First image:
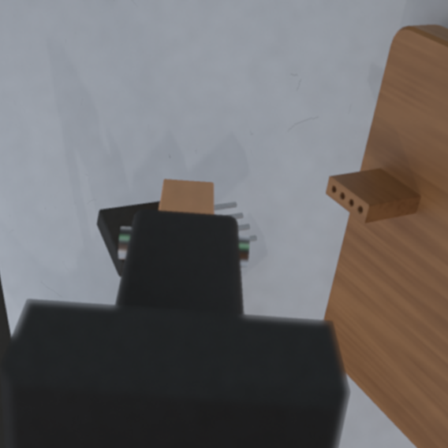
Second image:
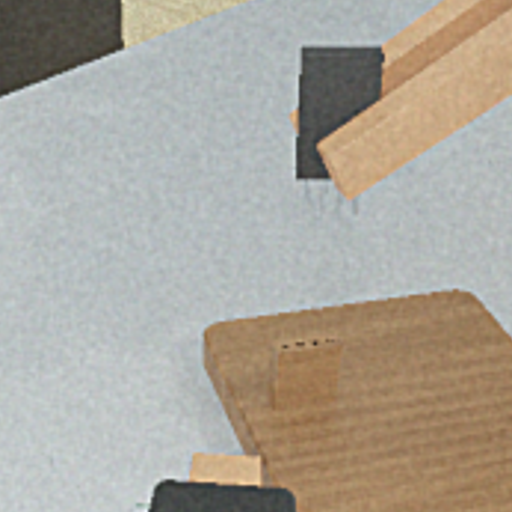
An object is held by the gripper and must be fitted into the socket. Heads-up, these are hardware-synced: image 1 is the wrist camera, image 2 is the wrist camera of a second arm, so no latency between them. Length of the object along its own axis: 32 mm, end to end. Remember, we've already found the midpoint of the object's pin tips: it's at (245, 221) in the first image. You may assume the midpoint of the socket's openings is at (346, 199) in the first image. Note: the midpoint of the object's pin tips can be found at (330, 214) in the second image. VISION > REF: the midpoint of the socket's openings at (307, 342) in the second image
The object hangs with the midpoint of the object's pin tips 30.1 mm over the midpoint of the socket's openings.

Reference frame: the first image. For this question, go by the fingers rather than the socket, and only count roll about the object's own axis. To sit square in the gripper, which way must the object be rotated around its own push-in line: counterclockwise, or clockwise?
It must be rotated counterclockwise, by 20 degrees.
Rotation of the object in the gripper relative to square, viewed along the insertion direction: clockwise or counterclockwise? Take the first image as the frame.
Clockwise
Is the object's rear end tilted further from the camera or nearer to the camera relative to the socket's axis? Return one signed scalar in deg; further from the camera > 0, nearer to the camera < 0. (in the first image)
2
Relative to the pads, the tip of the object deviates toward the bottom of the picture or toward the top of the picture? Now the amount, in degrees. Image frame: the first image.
0°
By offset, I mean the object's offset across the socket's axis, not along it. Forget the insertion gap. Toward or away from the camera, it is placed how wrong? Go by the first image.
Too much toward the camera
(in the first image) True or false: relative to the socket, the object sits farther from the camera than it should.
False
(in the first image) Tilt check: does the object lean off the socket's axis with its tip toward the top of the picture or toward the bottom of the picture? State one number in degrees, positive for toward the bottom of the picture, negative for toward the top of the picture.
1
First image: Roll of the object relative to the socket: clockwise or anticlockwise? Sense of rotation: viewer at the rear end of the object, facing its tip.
clockwise
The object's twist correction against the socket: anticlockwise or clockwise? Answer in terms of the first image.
The twist correction is anticlockwise.
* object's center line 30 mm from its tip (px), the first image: (118, 241)
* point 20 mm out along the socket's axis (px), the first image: (277, 211)
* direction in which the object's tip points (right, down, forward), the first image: [0.91, -0.15, 0.39]
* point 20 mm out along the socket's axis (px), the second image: (315, 262)
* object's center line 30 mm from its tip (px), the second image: (341, 62)
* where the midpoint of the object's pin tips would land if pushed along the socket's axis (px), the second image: (316, 340)
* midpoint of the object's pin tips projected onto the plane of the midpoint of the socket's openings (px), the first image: (353, 201)
